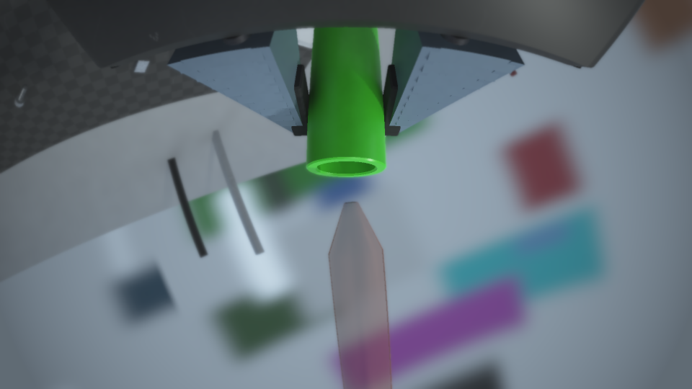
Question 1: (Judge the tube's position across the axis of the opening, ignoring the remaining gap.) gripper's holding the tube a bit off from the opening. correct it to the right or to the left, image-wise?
to the left

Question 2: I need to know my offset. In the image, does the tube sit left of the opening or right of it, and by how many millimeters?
Right of it, 1.3 mm

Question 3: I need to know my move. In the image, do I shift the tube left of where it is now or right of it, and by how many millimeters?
Left of it, 1.3 mm

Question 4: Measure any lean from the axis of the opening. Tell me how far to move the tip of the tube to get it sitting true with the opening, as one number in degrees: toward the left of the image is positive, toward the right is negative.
-5°

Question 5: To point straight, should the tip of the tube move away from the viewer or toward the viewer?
away

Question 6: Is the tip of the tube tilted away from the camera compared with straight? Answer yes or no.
no
